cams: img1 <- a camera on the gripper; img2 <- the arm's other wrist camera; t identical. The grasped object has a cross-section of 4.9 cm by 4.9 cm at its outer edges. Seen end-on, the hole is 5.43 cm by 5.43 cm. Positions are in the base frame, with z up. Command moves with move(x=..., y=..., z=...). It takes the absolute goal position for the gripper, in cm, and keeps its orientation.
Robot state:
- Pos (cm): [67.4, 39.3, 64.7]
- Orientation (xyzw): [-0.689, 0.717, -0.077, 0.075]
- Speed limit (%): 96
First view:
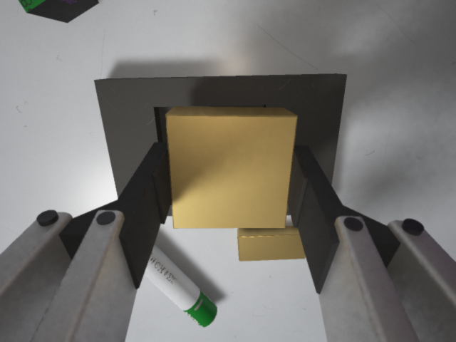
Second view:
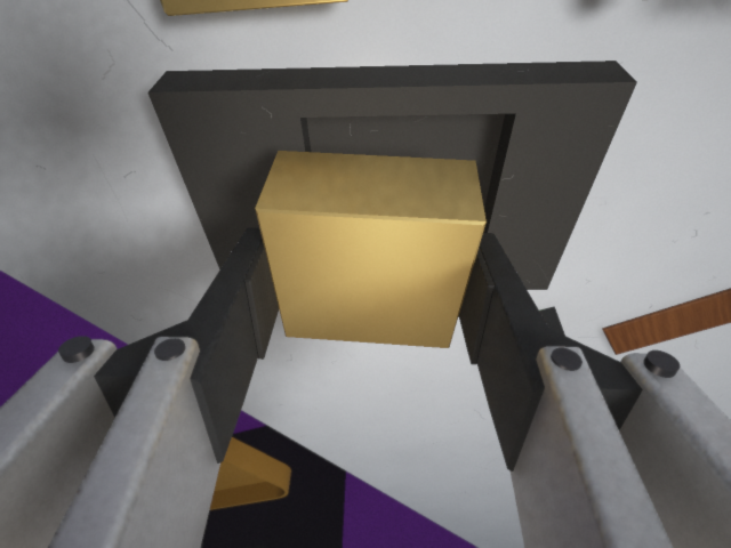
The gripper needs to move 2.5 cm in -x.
move(x=64.9, y=39.3, z=64.7)
